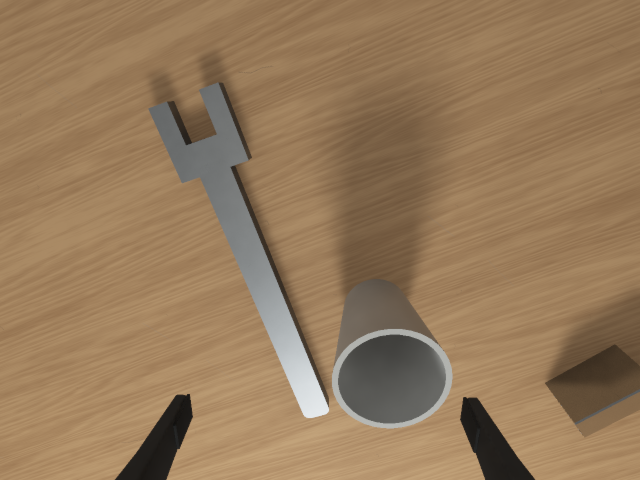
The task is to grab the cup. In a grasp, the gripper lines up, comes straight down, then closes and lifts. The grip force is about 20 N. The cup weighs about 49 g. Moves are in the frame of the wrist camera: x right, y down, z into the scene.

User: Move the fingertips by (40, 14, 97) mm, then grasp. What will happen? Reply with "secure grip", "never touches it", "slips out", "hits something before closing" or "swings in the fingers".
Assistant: secure grip
